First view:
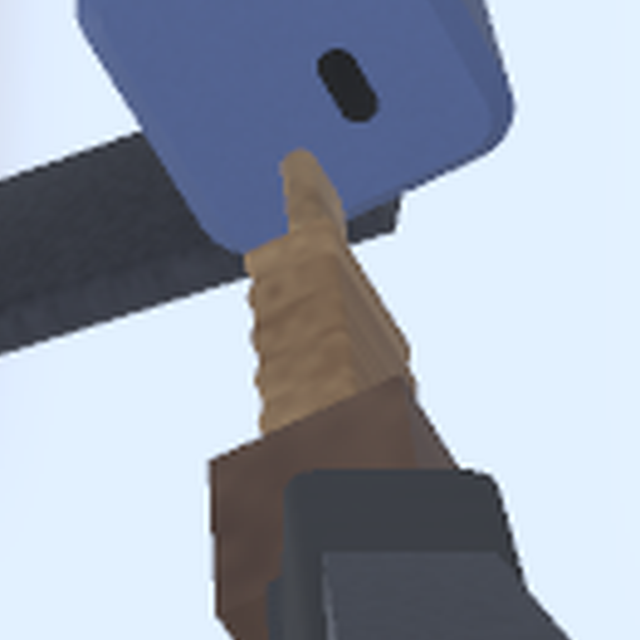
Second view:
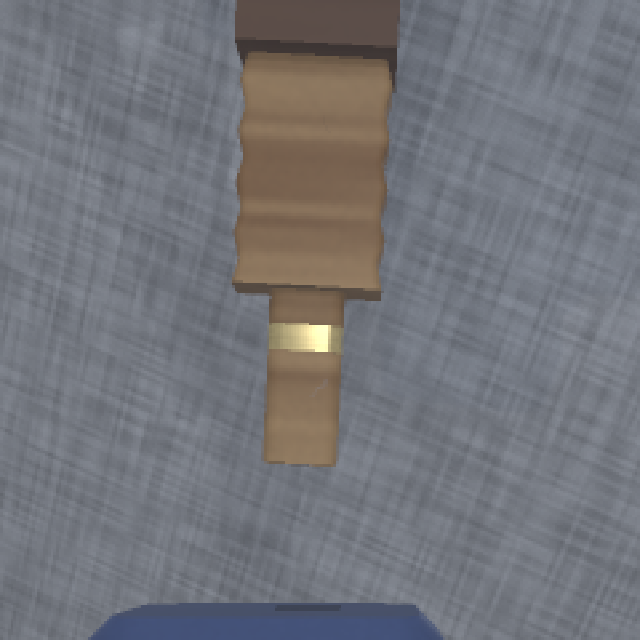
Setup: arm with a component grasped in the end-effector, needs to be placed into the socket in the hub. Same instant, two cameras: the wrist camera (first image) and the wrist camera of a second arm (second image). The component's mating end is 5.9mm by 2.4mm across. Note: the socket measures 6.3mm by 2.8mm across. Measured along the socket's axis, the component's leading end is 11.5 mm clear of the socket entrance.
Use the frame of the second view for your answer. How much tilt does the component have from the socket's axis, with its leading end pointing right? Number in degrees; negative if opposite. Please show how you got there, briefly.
Leading end at (299, 464)
30 mm back along its center line: (318, 75)
If it were straight, that would be at (297, 75)
The difference has a component of 20.7 px right
At about 12.91 px/mm, that's 20.7 / 12.91 = 1.6 mm
Its tail end leans asin(1.6 / 30) = 3° that way, so its leading end points left
Answer: -3
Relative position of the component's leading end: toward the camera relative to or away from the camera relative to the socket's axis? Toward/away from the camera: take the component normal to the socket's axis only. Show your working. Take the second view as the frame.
The second view: leading end at (299, 464), socket at (308, 607)
The first view: leading end at (311, 183), socket at (348, 86)
Let g be the gap along the axis, d the offset away from the second view's camera, and s the offset to the right in the second view
s ≈ -0.7 mm
In the second view it looks 11.3 mm out along the axis: 1.0 g + 0.05 d = 11.3
In the first view it looks -3.3 mm across the axis (right is positive): 0.92 d + 0.38 s = -3.3
Solving: g = 11.5 mm, d = -3.3 mm
Answer: Toward
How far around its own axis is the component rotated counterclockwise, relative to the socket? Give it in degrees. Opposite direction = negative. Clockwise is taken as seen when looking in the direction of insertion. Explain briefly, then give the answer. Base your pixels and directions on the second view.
Across its leading end, its midline runs from (262, 462) to (335, 466)
Matched to the socket, that would run from (262, 462) to (335, 466)
So it's rolled about 0°
Answer: 0
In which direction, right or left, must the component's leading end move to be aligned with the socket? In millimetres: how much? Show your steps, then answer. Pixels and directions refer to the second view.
Leading end at (299, 464), socket at (308, 607)
Gap along the axis ≈ 11.5 mm
Pushed straight in, it lands at (299, 610)
Its miss has a component of 8.3 px left
Scale that way ≈ 12.39 px/mm
Offset = 8.3 / 12.39 = 0.7 mm
Answer: 0.7 mm right
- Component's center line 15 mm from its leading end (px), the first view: (330, 320)
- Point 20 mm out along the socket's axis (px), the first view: (370, 235)
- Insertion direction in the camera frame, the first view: [0.02, -0.34, 0.94]
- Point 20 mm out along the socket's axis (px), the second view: (307, 361)
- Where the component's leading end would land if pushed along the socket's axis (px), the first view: (302, 100)
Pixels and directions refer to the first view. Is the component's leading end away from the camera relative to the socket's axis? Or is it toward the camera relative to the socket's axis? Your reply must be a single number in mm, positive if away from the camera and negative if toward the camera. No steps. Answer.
0.7
